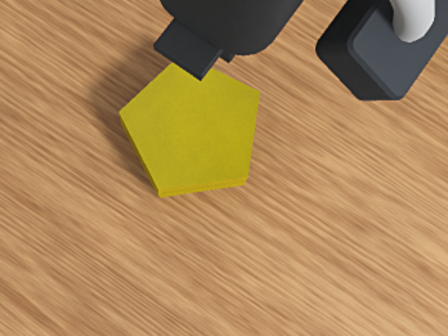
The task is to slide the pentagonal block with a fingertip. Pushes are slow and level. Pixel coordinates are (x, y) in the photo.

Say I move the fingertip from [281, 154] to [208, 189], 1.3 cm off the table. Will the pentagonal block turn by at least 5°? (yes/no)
yes
